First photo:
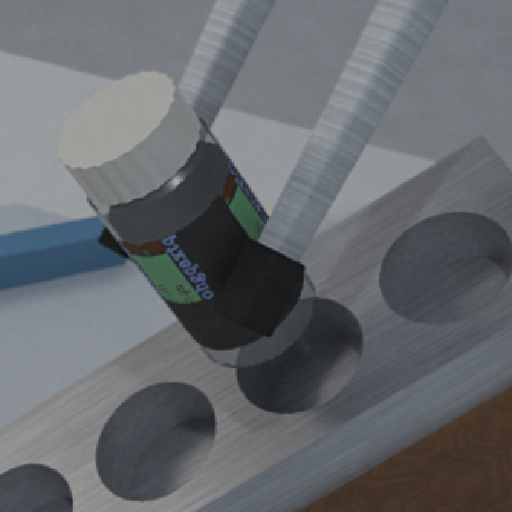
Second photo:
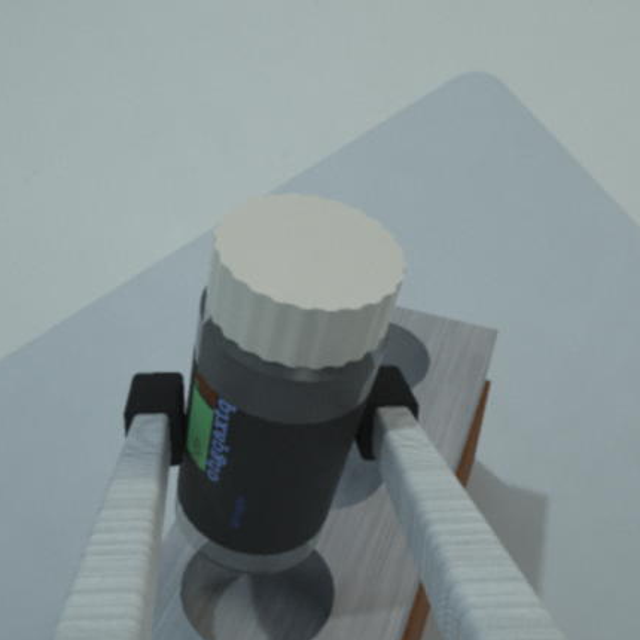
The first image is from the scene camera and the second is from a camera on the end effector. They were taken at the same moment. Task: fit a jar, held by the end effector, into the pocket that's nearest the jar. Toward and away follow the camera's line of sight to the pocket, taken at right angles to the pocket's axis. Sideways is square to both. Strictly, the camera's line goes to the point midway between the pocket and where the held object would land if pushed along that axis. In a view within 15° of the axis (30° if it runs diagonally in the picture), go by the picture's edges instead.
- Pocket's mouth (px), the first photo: [298, 354]
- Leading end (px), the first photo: [261, 320]
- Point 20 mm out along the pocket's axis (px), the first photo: [269, 312]
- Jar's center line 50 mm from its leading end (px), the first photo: [163, 186]
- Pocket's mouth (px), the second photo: [257, 588]
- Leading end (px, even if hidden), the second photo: [248, 515]
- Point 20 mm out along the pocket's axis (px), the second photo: [257, 536]
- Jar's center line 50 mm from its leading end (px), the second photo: [286, 350]
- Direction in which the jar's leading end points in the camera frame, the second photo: [-0.12, 0.69, 0.72]
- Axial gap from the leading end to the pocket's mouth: 22.7 mm
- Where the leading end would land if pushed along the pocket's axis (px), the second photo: [248, 574]
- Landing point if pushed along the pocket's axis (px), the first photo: [294, 368]
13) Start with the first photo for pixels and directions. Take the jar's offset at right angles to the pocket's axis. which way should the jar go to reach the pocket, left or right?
right
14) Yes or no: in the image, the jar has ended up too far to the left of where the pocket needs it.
Yes
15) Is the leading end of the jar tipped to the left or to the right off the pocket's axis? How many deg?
Right, 1 deg
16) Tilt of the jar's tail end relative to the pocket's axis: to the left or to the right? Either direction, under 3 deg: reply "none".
none
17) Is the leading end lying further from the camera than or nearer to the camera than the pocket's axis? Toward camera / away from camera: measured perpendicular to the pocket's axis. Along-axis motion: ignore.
Nearer
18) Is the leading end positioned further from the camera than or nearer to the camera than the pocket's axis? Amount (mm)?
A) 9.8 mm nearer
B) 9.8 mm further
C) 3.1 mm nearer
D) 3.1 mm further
C
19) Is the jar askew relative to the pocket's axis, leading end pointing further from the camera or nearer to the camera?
Nearer
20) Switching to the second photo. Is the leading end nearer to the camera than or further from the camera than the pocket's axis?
Further
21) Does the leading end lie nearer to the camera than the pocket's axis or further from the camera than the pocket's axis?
Further
